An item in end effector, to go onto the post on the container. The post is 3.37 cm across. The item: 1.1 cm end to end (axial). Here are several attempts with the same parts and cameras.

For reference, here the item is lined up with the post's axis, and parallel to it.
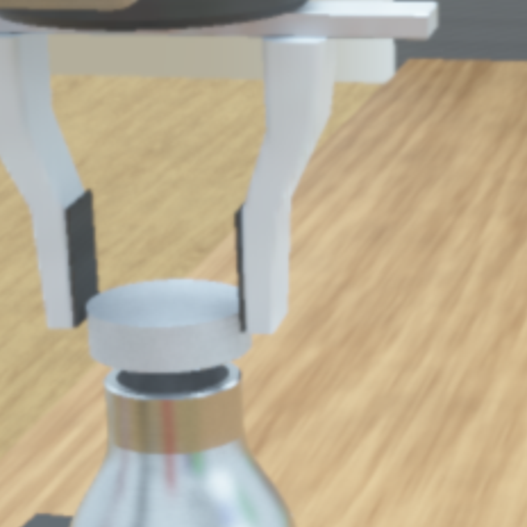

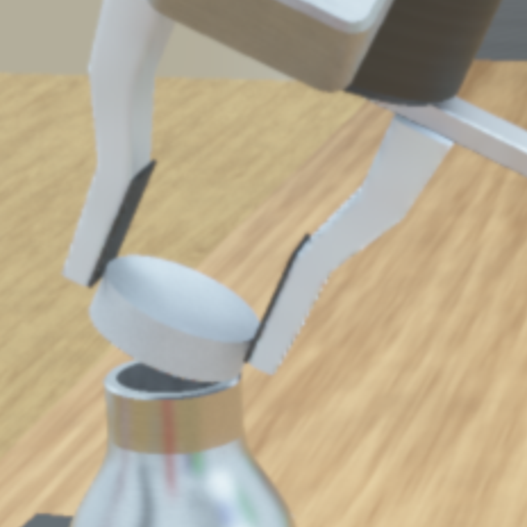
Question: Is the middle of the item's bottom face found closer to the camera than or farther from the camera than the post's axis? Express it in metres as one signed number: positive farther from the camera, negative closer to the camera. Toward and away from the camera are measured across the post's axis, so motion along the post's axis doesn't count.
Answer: -0.003

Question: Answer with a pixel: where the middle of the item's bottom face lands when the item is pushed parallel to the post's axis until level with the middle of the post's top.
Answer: (168, 379)

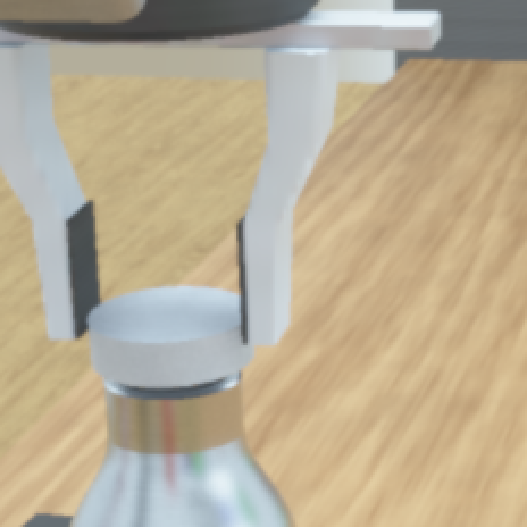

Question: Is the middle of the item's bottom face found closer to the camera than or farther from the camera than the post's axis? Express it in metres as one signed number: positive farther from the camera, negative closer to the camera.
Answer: -0.003

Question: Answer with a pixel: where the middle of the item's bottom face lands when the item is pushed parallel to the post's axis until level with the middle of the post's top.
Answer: (174, 378)

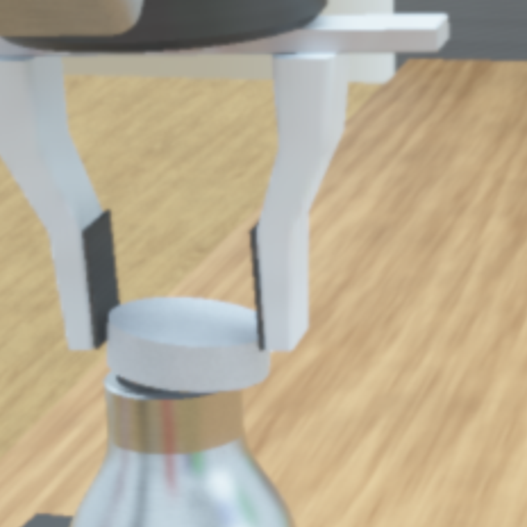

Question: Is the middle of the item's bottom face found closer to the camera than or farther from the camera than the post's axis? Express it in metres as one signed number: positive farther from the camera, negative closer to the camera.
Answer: -0.003

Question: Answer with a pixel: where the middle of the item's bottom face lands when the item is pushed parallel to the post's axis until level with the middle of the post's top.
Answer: (188, 377)

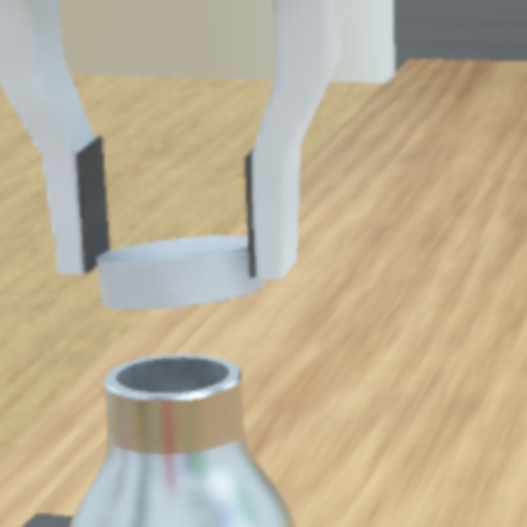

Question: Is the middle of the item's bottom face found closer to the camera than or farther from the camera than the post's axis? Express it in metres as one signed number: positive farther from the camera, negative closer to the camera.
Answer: +0.005

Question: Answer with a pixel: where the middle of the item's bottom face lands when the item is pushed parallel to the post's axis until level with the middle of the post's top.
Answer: (187, 367)

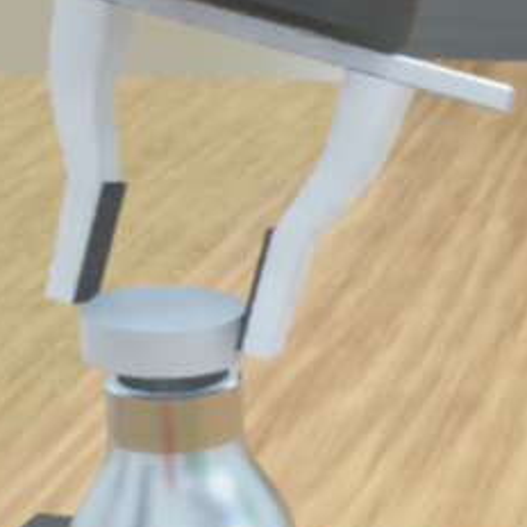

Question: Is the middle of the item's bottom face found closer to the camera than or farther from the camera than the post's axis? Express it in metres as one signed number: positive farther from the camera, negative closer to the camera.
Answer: -0.006

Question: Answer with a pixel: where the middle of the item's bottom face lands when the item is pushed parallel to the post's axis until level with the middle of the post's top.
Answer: (166, 383)

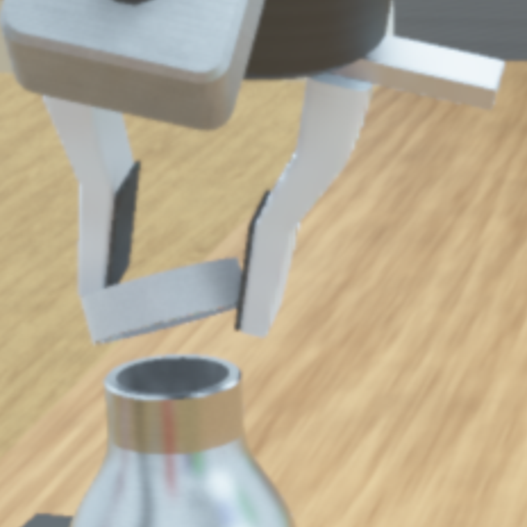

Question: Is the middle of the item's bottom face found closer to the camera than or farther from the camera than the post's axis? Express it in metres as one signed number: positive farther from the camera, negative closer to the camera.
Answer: +0.004

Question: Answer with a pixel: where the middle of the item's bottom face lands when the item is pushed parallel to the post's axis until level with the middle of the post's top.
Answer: (174, 369)

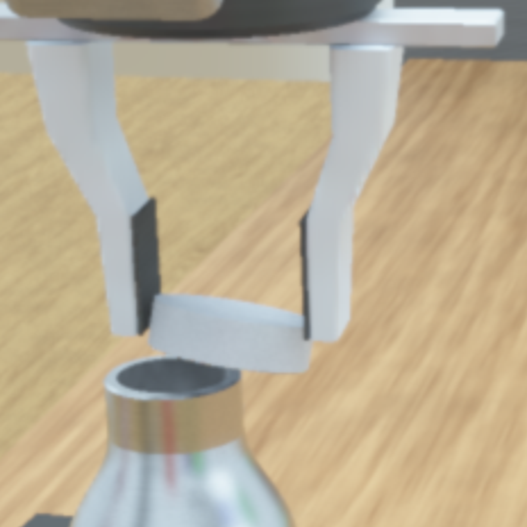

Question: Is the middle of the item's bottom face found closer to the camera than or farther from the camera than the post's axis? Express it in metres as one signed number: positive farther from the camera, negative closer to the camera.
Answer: -0.004

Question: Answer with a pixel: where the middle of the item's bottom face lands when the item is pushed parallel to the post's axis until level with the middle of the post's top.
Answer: (229, 376)
